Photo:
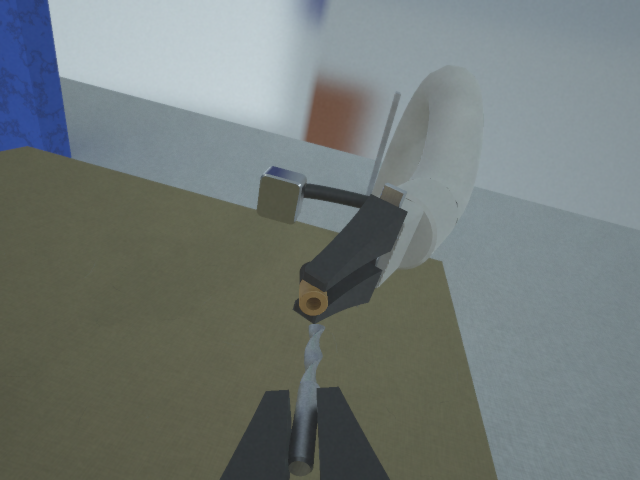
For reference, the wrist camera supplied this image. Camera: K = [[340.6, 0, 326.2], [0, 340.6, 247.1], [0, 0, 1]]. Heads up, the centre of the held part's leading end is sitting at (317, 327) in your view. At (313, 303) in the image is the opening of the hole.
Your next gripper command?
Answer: Tilt the held part's back end 6° right, pivoting on its leading end. Move the held part 1.1 mm left and 3.6 mm farther from the camera. Then guide it straight in.

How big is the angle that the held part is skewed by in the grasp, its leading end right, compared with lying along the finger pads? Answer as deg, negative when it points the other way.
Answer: 6

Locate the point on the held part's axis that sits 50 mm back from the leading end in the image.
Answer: (305, 419)

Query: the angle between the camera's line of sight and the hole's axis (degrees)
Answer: 33°

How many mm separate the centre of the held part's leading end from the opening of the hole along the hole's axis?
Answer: 24.9 mm

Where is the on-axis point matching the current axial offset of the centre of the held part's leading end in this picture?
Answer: (315, 333)
